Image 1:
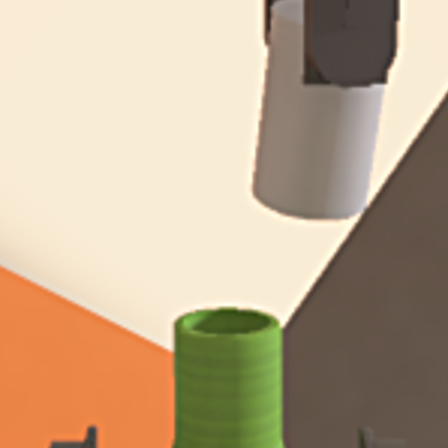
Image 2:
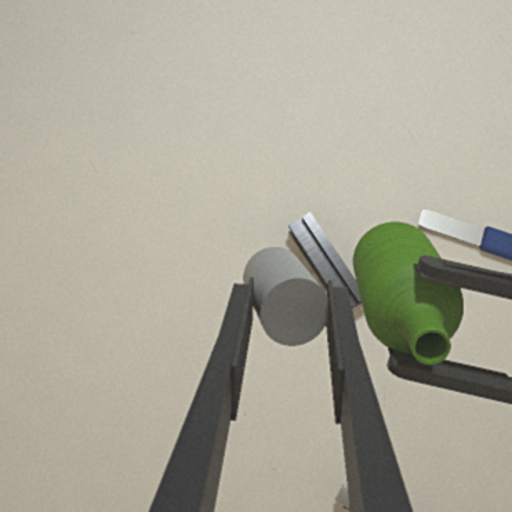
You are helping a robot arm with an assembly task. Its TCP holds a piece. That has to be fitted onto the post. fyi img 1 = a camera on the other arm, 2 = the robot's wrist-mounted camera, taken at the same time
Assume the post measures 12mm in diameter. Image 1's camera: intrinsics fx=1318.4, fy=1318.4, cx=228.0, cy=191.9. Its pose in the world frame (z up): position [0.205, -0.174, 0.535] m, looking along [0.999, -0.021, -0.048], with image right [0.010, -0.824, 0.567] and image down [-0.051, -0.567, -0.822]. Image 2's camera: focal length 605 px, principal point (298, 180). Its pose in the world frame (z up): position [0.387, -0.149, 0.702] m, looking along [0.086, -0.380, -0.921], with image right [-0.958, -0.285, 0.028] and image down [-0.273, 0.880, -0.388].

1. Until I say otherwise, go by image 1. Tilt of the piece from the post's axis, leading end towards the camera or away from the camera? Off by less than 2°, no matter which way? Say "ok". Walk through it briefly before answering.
If it were straight, the piece would be seen about 79° from end-on
It's seen about 67° from end-on
Its rear end leans 79 - 67 = 12° towards the camera, so its leading end points away from the camera
Answer: Away
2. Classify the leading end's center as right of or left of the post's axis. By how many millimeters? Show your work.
Leading end at (308, 197), post at (227, 321)
Gap along the axis ≈ 3.6 mm
Pushed straight on, it lands at (308, 221)
Its miss has a component of 79.5 px right
Scale that way ≈ 7.7 px/mm
Offset = 79.5 / 7.7 = 10.3 mm
Answer: 10.3 mm right
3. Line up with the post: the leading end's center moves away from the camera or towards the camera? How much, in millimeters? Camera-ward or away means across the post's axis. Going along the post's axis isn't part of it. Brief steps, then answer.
Image 1: leading end at (308, 197), post at (227, 321)
Image 2: leading end at (272, 275), post at (431, 347)
Let g be the gap along the axis, d the offset away from image 1's camera, and s the offset to the right in image 1
s ≈ 10.3 mm
In image 1 it looks 18.3 mm out along the axis: 0.96 g + 0.29 d - 0.01 s = 18.3
In image 2 it looks -33.3 mm across the axis (right is positive): -0.77 d + 0.64 s = -33.3
Solving: g = 3.5 mm, d = 51.8 mm
Answer: 51.8 mm towards
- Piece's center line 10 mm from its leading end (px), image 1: (317, 135)
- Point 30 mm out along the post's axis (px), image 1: (225, 49)
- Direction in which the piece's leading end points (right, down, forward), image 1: [-0.10, 0.91, 0.40]
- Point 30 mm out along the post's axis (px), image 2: (456, 404)
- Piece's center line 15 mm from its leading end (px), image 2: (283, 293)
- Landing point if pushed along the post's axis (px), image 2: (273, 271)
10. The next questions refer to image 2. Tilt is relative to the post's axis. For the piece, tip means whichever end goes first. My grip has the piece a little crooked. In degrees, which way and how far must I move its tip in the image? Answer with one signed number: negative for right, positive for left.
-14°
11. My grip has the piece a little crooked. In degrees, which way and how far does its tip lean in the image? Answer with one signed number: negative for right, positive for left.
14°
